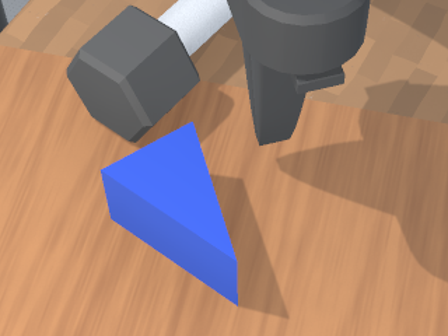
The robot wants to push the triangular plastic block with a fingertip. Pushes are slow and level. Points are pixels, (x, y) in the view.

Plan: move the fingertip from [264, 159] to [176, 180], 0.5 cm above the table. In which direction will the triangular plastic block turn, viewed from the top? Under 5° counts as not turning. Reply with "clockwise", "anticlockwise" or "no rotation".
anticlockwise
